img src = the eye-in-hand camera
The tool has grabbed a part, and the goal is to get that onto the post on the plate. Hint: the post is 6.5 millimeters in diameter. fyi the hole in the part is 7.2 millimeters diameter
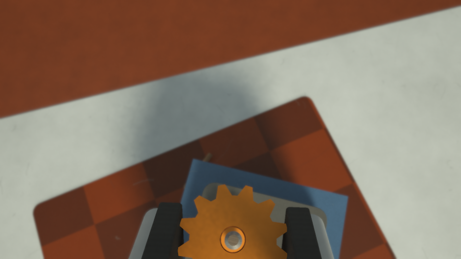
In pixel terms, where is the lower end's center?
[232, 239]
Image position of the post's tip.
[233, 240]
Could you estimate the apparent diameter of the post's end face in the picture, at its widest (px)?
11 px
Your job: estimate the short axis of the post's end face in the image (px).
11 px
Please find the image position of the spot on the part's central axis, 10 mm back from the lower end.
[232, 239]
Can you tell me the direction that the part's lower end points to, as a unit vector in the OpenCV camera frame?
[0.01, 0.30, 0.96]
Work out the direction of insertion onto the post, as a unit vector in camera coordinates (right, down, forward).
[0.01, 0.30, 0.95]
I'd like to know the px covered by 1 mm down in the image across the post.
2.9
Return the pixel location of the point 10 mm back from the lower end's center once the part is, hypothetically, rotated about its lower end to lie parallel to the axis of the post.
[232, 239]
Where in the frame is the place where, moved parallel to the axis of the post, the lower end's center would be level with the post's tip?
[233, 240]
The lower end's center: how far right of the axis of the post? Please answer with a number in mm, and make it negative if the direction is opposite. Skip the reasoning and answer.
0
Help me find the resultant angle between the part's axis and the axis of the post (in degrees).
1°
